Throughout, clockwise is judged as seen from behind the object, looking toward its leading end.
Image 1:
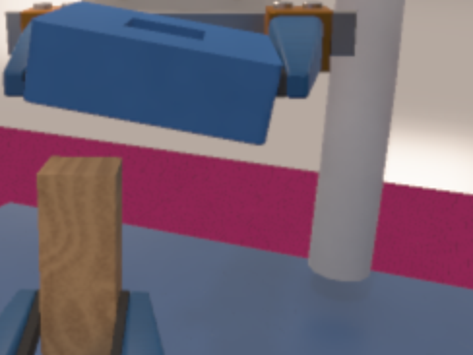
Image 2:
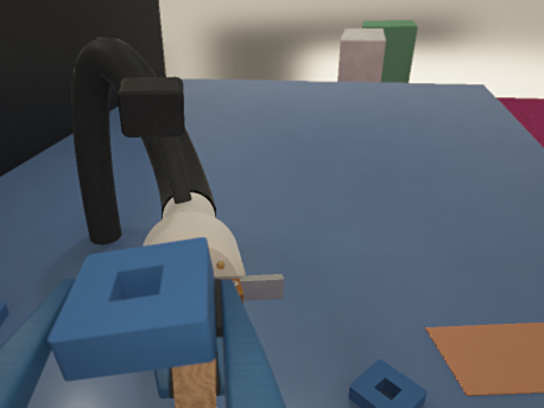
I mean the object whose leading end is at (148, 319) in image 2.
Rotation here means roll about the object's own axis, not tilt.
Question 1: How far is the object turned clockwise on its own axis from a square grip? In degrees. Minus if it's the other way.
-0.1
